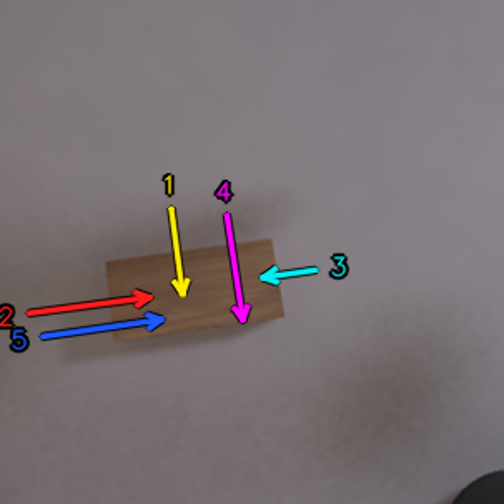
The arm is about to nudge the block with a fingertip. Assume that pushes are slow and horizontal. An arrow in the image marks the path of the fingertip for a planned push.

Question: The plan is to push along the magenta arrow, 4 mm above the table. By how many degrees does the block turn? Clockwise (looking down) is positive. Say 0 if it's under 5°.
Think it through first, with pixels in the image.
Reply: The push goes from [226, 214] to [242, 320].
In the image, it goes mostly down.
The center of mass is at [194, 290].
The push's line passes right of the center of mass.
Pushing down, right of the center of mass, turns it clockwise.
Answer: 47
